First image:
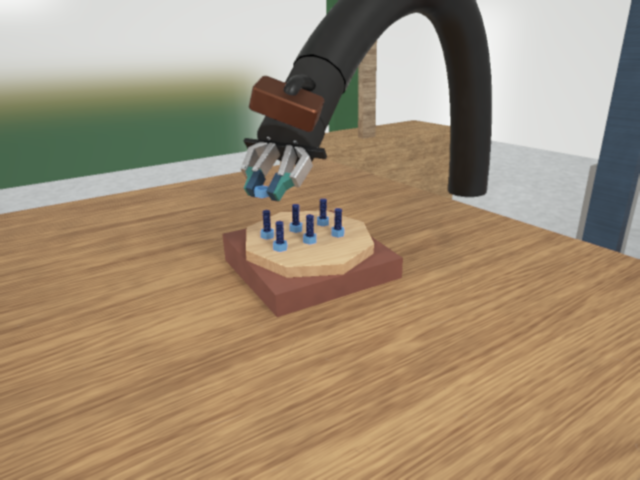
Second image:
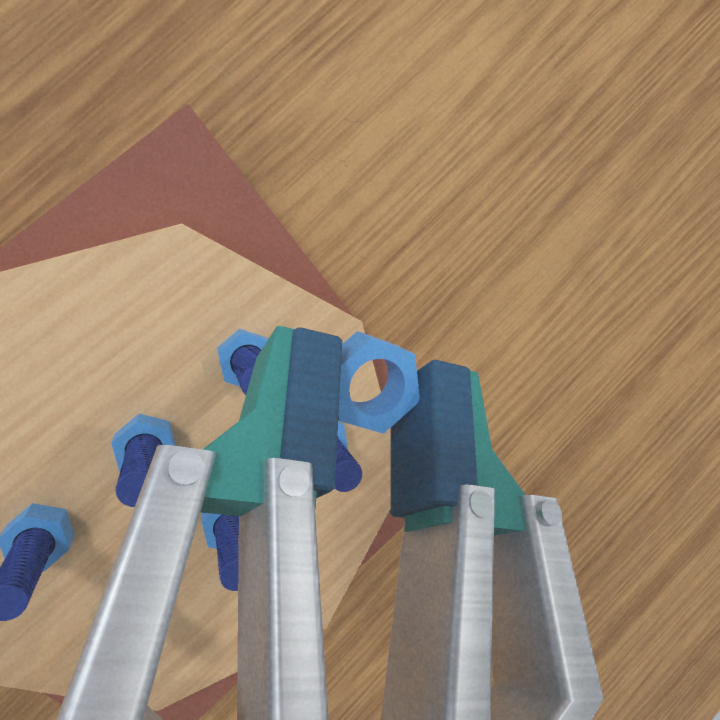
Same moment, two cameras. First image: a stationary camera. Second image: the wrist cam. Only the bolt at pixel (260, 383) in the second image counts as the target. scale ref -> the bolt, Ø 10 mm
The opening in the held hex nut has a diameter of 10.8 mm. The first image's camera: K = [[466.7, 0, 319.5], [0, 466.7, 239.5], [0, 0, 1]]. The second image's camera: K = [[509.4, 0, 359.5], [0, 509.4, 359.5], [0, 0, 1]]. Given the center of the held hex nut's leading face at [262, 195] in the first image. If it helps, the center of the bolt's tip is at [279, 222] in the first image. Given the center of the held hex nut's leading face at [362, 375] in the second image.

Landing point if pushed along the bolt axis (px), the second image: [318, 343]
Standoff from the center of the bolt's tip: 35.7 mm

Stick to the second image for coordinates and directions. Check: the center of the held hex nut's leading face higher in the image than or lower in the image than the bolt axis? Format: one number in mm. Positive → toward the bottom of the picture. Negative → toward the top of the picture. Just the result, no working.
-9.4
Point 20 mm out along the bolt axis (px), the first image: [278, 206]
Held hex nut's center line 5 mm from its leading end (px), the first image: [262, 191]
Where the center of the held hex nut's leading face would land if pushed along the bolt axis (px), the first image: [264, 224]
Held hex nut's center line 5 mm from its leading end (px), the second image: [371, 382]
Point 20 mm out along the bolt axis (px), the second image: [272, 405]

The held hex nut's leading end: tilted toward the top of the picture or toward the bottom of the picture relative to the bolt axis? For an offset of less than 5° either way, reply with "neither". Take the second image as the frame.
neither
